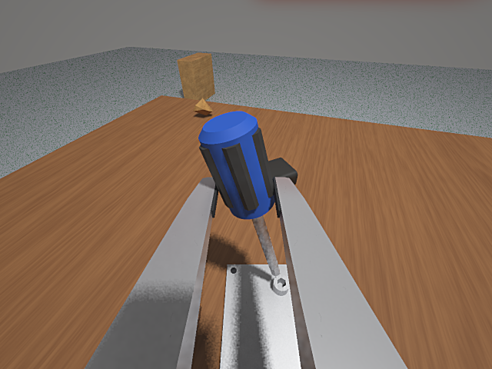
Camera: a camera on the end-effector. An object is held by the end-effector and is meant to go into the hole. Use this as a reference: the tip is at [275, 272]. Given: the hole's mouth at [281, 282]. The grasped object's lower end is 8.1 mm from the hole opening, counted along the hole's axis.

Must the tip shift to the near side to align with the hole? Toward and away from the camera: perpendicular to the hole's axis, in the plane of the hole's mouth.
Yes

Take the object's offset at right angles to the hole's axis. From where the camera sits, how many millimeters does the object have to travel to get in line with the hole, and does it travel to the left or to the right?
5.6 mm, to the right

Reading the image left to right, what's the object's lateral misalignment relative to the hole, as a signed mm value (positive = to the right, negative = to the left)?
-5.6 mm

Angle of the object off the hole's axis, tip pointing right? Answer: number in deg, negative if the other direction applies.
15

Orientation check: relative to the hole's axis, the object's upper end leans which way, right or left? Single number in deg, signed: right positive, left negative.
-15

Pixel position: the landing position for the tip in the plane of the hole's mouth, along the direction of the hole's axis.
[274, 277]
